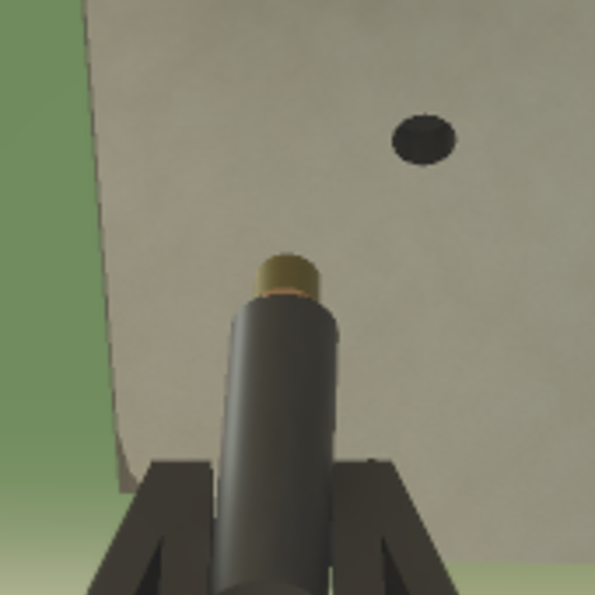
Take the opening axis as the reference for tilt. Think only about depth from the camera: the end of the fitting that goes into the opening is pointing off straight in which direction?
Toward the camera
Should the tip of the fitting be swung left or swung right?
It should be swung left.
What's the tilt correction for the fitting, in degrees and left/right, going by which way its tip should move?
1.9° left
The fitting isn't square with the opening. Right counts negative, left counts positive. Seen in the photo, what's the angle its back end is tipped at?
1.9°
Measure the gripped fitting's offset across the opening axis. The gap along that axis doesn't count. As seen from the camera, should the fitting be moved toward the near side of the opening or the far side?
far
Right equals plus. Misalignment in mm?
-10.1 mm
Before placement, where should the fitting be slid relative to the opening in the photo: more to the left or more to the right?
It should be slid more to the right.
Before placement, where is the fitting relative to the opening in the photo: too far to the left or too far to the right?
It's too far to the left.
